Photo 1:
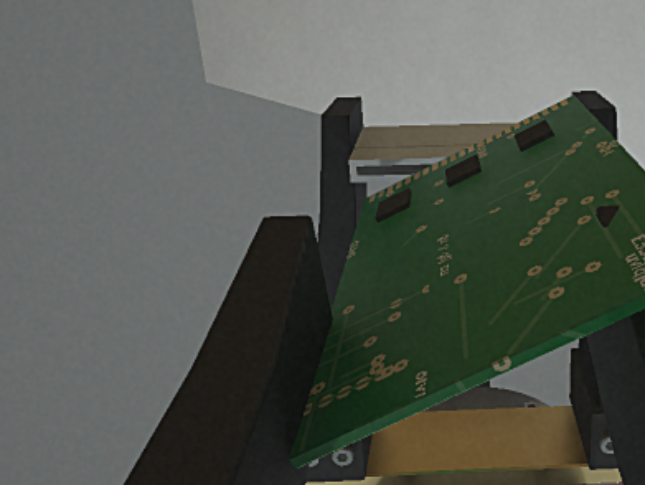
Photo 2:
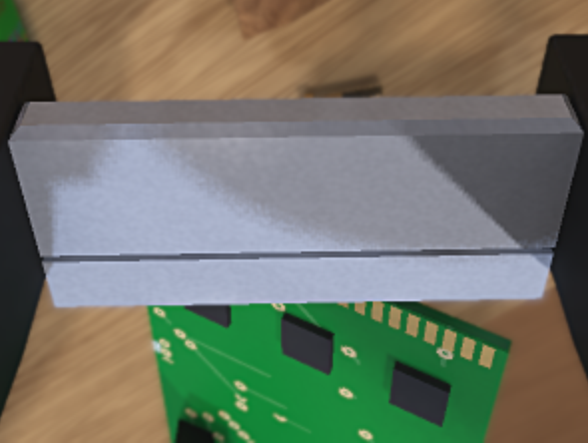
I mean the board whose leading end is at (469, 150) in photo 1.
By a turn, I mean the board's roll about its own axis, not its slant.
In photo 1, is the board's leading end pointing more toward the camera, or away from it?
away

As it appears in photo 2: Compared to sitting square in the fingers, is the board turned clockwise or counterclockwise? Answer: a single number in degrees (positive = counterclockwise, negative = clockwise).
-26

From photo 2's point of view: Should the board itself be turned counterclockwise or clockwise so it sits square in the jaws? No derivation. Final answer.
counterclockwise

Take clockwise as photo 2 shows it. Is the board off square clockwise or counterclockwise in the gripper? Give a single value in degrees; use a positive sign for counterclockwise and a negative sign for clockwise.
-26

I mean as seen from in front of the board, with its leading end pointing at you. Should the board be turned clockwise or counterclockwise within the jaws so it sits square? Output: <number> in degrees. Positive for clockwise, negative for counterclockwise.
-26
